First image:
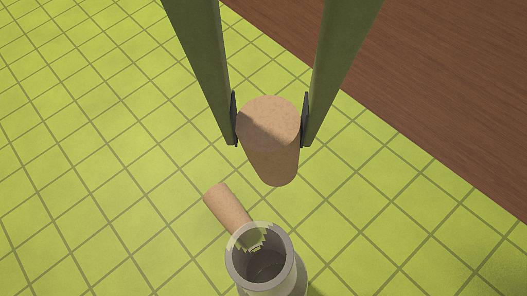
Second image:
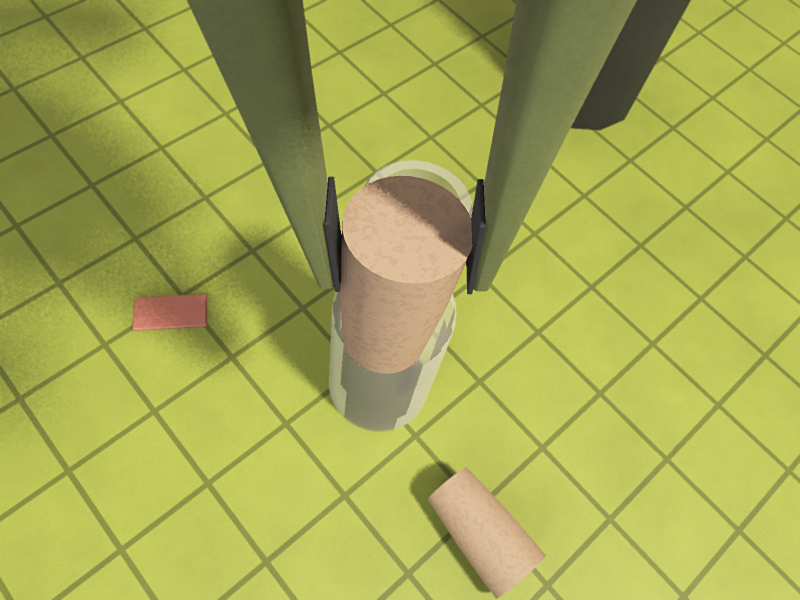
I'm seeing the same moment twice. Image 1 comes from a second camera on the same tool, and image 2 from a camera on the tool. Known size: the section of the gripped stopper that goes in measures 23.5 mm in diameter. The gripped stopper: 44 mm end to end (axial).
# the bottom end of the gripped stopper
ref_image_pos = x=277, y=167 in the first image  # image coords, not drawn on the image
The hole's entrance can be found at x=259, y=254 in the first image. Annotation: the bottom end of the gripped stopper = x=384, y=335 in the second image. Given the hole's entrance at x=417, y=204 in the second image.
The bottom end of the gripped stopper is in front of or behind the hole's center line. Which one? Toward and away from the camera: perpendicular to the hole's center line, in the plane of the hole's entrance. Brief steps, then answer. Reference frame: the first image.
The first image: leading end at x=277, y=167, hole at x=259, y=254
The second image: leading end at x=384, y=335, hole at x=417, y=204
Let g be the gap along the axis, d the offset away from the first image's camera, and s the offset to the right in the first image
s ≈ 18.4 mm
In the first image it looks 31.3 mm out along the axis: 0.24 g + 0.94 d - 0.24 s = 31.3
In the second image it looks -32.2 mm out along the axis: 0.59 g - 0.73 d - 0.34 s = -32.2
Solving: g = 2.3 mm, d = 37.4 mm
=> behind
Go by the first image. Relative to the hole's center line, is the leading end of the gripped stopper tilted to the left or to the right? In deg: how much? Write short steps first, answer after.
Leading end at x=277, y=167
30 mm back along its center line: x=270, y=139
If it were straight, that would be at x=272, y=135
The difference has a component of 2.4 px to the left
At about 2.43 px/mm, that's 2.4 / 2.43 = 1.0 mm
Its back end leans asin(1.0 / 30) = 2° that way, so its leading end points to the right
=> right, 2 degrees
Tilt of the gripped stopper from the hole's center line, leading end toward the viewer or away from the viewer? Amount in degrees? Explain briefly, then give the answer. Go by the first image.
Leading end at x=277, y=167
30 mm back along its center line: x=270, y=139
If it were straight, that would be at x=272, y=135
The difference has a component of 2.9 px toward the viewer
At about 2.08 px/mm, that's 2.9 / 2.08 = 1.4 mm
Its back end leans asin(1.4 / 30) = 3° that way, so its leading end points away from the viewer
=> away, 3 degrees
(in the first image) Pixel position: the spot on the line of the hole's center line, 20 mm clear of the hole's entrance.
x=253, y=242
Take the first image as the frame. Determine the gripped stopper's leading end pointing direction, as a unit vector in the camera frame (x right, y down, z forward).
[0.12, 0.44, 0.89]
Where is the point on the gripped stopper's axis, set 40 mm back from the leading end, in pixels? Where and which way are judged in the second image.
x=406, y=238
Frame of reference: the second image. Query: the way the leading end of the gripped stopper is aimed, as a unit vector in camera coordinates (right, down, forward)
[-0.12, 0.52, 0.85]
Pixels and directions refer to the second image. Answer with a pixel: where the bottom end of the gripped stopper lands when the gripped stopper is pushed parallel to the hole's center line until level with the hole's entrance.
x=383, y=339
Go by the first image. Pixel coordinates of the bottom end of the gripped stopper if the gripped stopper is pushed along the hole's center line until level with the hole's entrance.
x=277, y=169
